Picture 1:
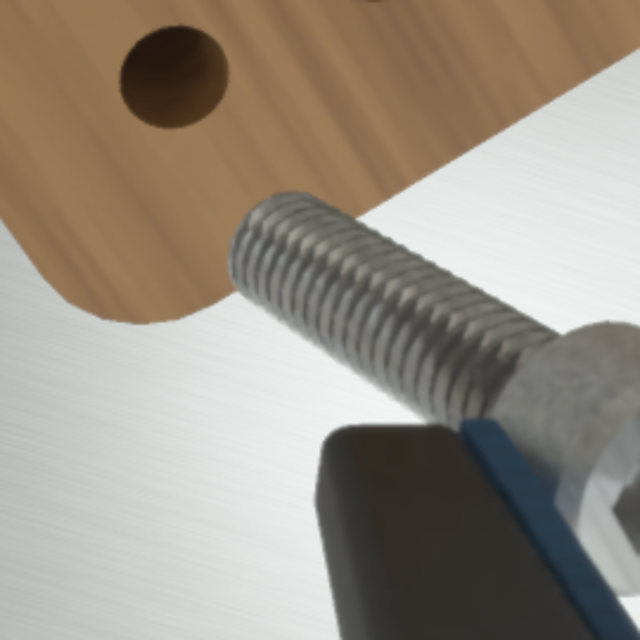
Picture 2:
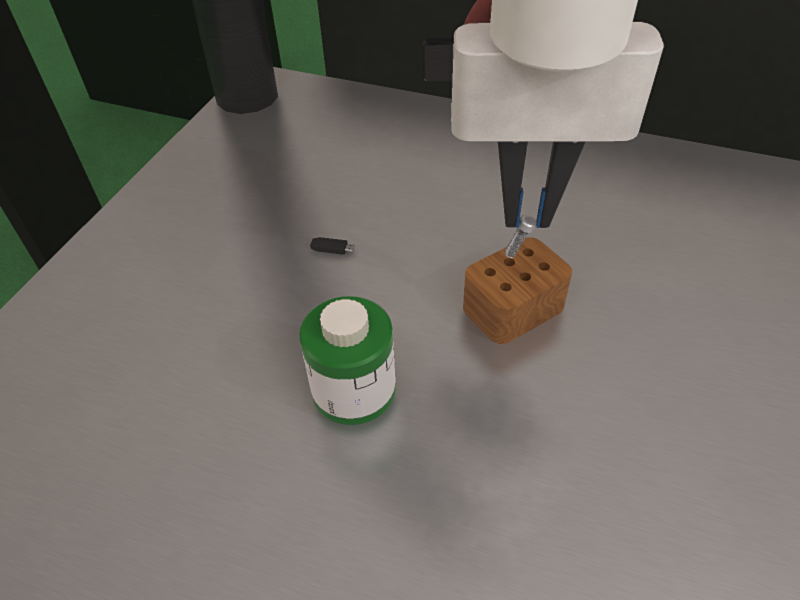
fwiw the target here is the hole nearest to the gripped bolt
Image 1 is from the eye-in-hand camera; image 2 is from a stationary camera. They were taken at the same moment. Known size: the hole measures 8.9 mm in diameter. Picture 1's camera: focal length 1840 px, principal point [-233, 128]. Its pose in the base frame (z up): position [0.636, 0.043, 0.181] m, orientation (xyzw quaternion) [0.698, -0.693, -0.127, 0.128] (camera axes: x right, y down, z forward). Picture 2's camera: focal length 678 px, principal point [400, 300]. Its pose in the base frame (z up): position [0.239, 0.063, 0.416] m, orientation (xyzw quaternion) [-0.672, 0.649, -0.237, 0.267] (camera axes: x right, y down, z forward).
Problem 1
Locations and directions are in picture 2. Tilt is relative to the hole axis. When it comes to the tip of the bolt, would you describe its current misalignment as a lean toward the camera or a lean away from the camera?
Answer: Toward
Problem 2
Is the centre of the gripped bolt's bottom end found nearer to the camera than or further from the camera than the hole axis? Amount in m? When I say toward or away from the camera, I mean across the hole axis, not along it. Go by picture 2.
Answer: 0.0004 m further
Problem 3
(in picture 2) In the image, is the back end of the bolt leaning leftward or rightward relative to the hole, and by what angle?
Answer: Rightward, 18.2°
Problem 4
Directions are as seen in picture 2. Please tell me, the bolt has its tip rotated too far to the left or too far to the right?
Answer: Too far to the left.
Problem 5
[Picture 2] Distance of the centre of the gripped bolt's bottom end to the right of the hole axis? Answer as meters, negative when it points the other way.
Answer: -0.0005
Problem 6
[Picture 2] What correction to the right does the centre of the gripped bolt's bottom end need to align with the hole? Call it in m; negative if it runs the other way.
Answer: 0.0005
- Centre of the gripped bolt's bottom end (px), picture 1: [278, 247]
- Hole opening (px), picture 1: [174, 77]
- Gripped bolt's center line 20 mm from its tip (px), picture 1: [491, 378]
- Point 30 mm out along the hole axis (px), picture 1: [268, 228]
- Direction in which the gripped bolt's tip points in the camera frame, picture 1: [-0.32, -0.29, 0.90]
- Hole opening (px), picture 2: [505, 286]
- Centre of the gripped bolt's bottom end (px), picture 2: [509, 254]
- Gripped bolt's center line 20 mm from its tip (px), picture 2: [521, 233]
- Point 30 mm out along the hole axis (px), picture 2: [509, 258]
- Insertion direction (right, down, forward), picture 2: [0.03, 0.67, 0.75]
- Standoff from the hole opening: 0.0339 m
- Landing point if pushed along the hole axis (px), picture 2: [505, 286]
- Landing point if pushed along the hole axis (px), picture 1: [169, 72]
